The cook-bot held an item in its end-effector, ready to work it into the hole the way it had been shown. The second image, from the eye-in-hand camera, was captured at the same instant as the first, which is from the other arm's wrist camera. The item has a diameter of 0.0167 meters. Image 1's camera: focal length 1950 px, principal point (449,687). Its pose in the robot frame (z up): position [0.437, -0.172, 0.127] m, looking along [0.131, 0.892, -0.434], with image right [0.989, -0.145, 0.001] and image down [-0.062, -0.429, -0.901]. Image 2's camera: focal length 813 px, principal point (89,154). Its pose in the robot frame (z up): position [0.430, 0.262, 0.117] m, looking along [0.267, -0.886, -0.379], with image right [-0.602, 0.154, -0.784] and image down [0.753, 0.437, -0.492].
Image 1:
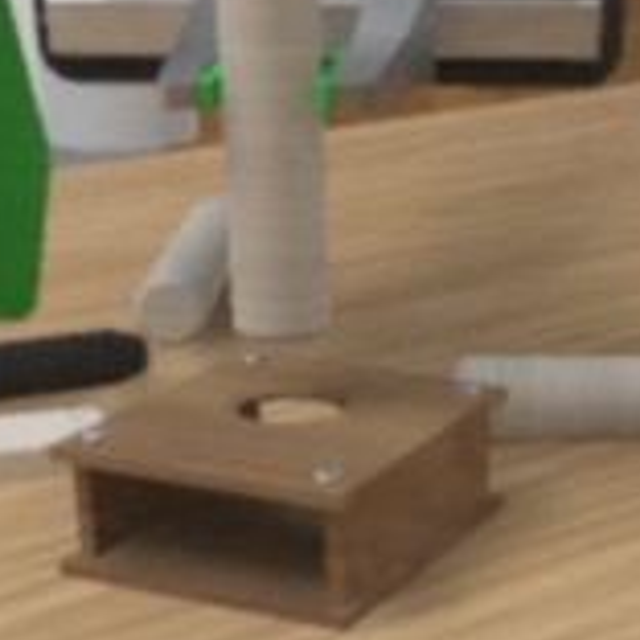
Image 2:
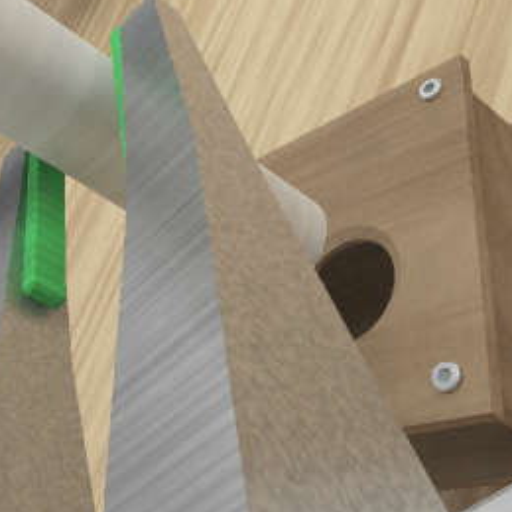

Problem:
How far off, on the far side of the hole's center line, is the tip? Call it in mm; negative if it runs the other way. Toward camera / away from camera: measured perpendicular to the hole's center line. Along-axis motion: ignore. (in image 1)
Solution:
0
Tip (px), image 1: (282,332)
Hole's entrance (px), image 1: (289,402)
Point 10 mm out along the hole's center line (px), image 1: (287,346)
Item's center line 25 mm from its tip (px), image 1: (276,186)
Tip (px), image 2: (291,250)
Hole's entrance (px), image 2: (340,287)
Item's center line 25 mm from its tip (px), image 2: (173,173)
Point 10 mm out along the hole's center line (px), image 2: (298,260)
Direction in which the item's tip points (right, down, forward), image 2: [0.78, 0.50, 0.38]
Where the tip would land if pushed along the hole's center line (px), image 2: (344,285)
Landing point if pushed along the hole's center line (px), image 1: (285,402)
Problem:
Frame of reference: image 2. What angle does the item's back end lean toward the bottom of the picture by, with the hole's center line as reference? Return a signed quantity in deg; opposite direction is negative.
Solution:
0
